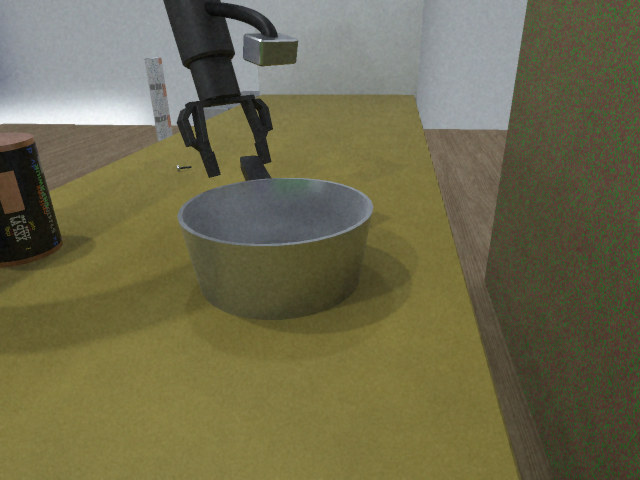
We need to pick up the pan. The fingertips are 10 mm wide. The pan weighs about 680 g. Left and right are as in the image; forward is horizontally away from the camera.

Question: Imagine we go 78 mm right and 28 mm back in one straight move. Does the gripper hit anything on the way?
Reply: Yes.
